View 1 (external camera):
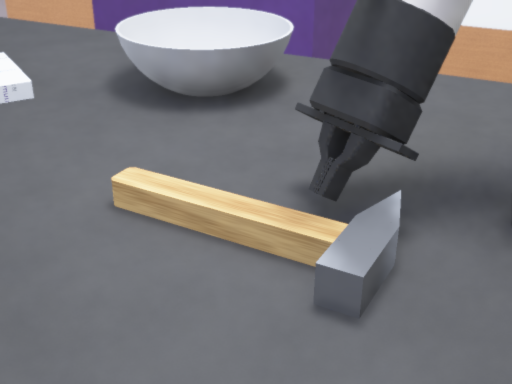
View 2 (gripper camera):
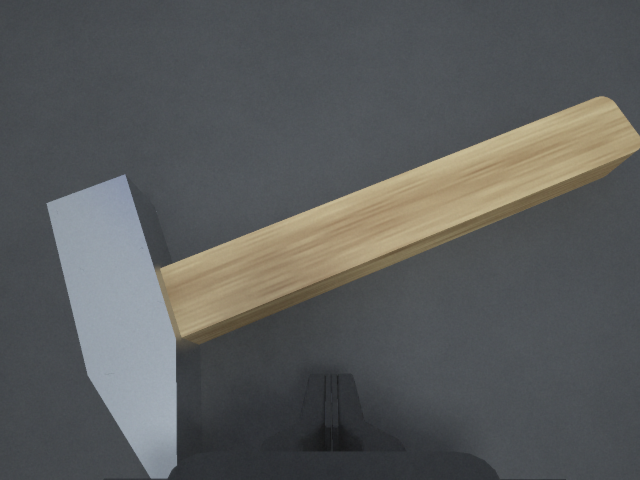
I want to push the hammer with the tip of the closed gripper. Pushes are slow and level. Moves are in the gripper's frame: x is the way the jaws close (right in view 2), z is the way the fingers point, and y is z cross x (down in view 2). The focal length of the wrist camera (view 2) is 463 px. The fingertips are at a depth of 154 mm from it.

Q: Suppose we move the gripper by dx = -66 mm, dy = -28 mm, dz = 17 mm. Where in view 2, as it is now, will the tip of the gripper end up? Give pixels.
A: (147, 303)

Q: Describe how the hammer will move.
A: It slides along with almost no turn.
